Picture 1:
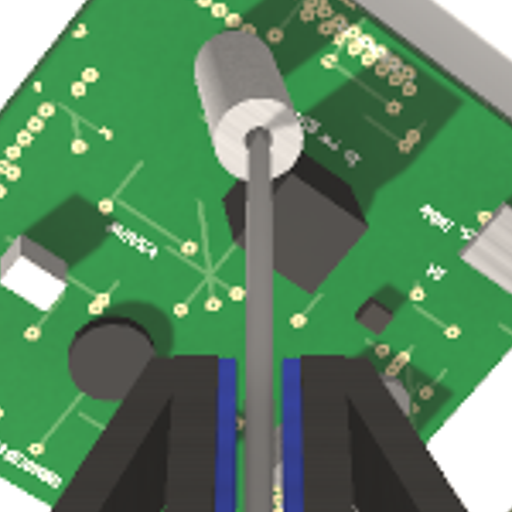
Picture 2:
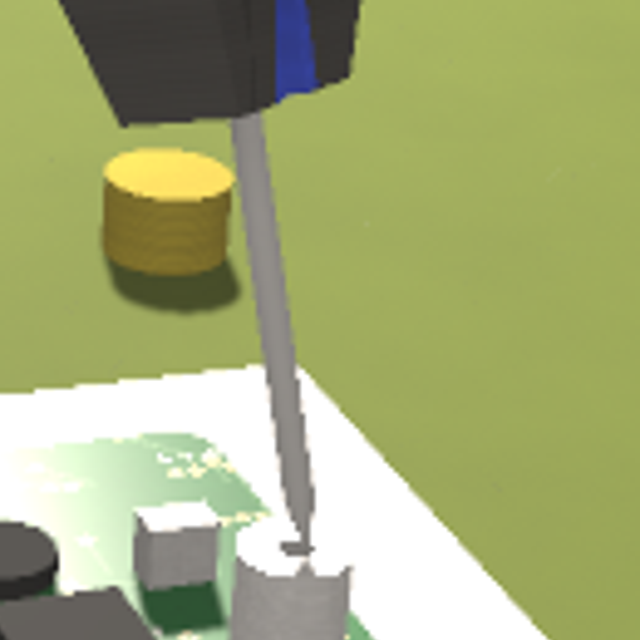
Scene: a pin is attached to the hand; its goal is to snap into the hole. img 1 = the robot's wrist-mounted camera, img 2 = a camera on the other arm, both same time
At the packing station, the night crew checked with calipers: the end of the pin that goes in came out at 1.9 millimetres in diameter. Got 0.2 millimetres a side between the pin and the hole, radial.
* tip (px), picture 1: (259, 132)
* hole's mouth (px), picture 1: (258, 140)
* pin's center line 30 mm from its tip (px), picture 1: (259, 440)
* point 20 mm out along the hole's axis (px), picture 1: (297, 254)
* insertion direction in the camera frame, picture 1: [-0.13, -0.36, 0.93]
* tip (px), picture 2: (306, 548)
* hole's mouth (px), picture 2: (295, 547)
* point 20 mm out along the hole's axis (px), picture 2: (327, 231)
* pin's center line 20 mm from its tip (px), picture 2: (258, 207)
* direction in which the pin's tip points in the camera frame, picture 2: [0.14, 0.97, 0.21]
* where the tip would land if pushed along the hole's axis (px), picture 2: (306, 551)
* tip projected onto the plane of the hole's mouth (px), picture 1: (259, 131)

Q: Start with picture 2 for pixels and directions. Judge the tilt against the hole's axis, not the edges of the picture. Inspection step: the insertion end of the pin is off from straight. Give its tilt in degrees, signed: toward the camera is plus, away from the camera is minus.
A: 14°

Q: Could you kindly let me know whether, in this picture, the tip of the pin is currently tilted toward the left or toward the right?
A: The tip is tilted toward the right.

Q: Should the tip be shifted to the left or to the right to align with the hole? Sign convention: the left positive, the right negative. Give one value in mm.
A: 0.6

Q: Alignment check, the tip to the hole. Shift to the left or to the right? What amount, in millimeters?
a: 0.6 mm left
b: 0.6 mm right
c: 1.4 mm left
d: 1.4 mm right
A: a

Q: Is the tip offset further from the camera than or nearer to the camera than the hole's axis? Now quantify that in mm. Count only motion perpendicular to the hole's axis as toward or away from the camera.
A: nearer, 0.3 mm
